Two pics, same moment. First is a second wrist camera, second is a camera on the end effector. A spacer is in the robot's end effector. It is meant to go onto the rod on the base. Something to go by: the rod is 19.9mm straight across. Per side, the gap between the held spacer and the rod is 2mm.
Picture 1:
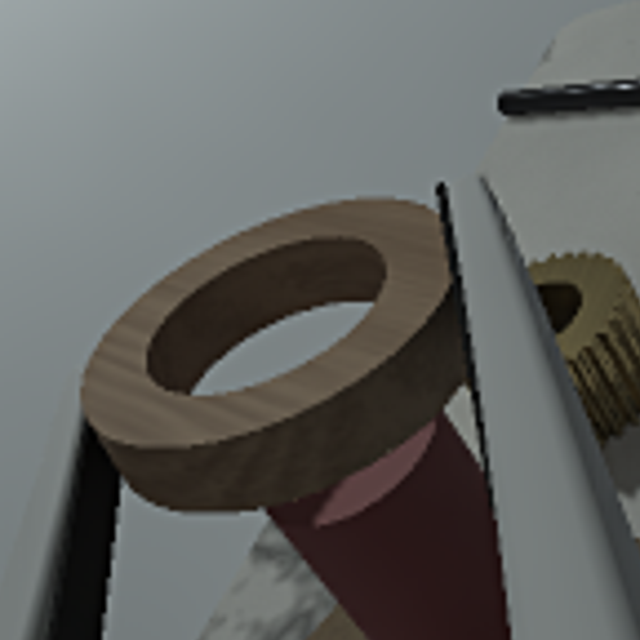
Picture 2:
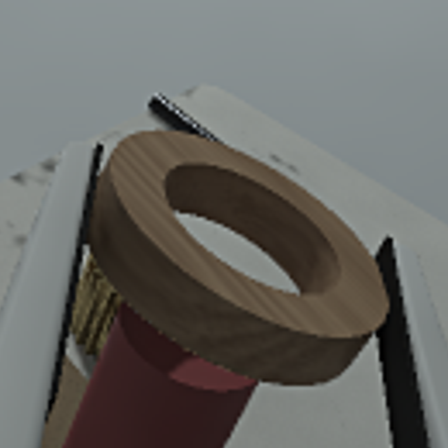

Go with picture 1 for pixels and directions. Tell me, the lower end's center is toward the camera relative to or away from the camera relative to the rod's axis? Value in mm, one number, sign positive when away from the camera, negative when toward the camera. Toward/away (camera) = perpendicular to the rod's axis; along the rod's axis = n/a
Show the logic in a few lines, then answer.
Picture 1: lower end at (297, 377), rod at (345, 447)
Picture 2: lower end at (222, 275), rod at (195, 332)
Let g be the gap along the axis, d the offset away from picture 1's camera, and s the offset to the right in picture 1
s ≈ 0.3 mm
In picture 1 it looks 7.9 mm out along the axis: 0.83 g + 0.56 d = 7.9
In picture 2 it looks 0.1 mm across the axis (right is positive): -0.61 d + 0.79 s = 0.1
Solving: g = 9.4 mm, d = 0.2 mm
So: 0.2
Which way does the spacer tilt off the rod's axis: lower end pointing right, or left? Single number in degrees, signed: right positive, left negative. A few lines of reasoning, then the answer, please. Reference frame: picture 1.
Lower end at (297, 377)
10 mm back along its center line: (254, 292)
If it were straight, that would be at (240, 300)
The difference has a component of 16.1 px right
At about 11.06 px/mm, that's 16.1 / 11.06 = 1.5 mm
Its upper end leans asin(1.5 / 10) = 9° that way, so its lower end points left
So: -9
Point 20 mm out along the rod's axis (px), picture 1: (235, 298)
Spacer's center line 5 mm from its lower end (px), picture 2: (242, 244)
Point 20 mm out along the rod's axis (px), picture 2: (254, 206)
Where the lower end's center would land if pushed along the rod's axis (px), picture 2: (196, 331)
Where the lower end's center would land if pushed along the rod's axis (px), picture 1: (346, 444)
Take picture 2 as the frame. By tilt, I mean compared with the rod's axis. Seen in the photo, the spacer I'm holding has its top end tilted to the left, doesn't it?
No
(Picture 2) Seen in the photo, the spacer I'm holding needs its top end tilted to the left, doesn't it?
Yes
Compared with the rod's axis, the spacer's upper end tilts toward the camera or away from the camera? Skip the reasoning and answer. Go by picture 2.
Away
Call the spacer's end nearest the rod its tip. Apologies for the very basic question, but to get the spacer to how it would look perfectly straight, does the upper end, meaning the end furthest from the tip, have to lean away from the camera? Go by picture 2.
No
